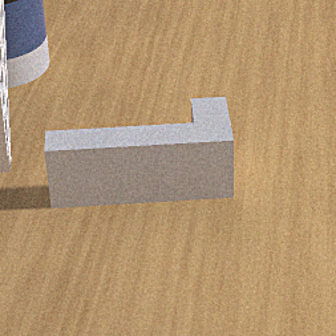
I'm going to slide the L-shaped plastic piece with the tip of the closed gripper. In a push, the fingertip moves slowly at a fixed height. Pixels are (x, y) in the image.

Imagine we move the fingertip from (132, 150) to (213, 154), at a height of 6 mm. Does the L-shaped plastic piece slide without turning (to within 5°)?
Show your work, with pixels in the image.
In the image, it goes mostly right.
The center of mass is at (155, 159). Projected to the push's height, it's at (155, 174).
The push's line passes above the center of mass.
Pushing right, above the center of mass, turns it clockwise.
Answer: No
